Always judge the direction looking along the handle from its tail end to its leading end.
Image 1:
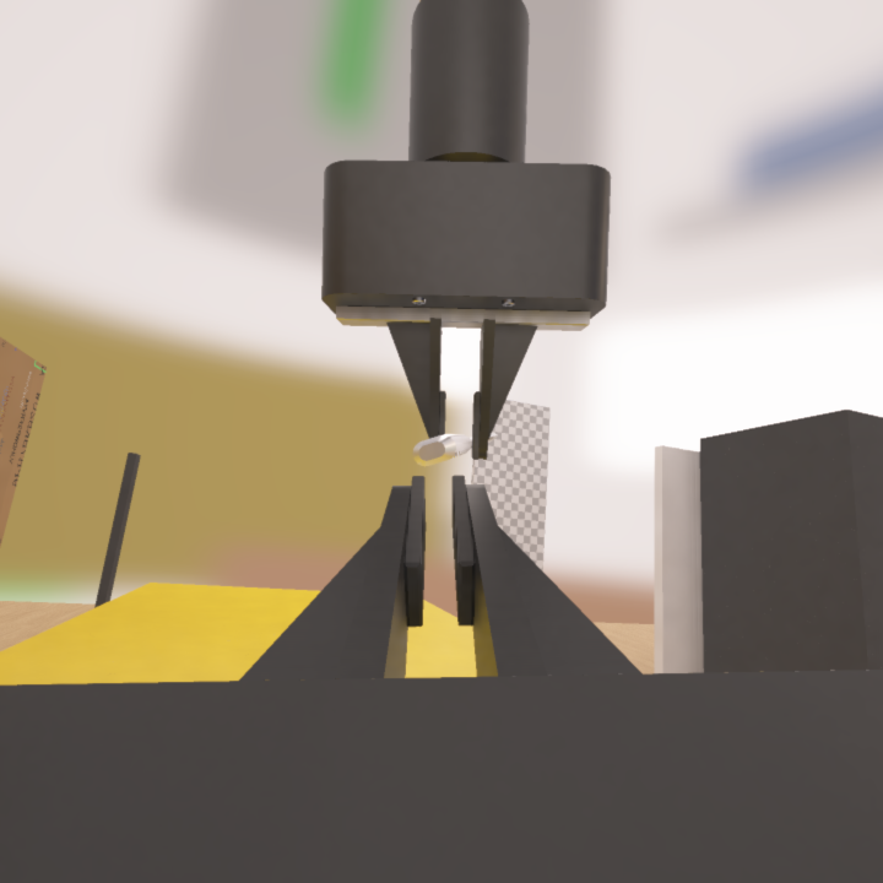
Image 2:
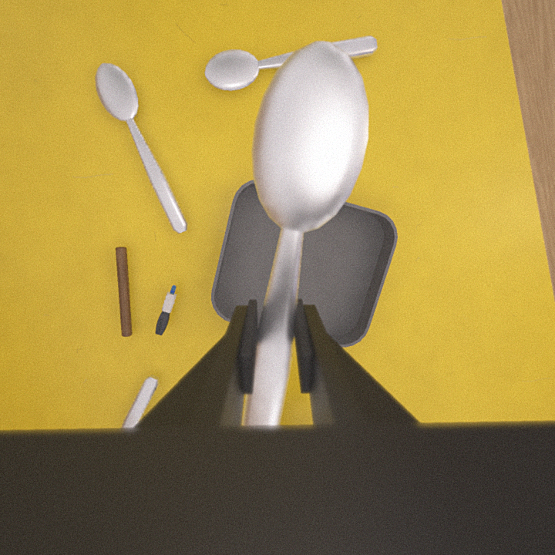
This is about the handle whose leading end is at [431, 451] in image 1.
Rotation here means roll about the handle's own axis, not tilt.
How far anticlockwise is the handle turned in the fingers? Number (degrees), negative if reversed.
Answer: -19
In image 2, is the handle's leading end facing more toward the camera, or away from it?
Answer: away
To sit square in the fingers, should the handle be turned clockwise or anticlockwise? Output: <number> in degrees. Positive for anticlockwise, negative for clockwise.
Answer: 19
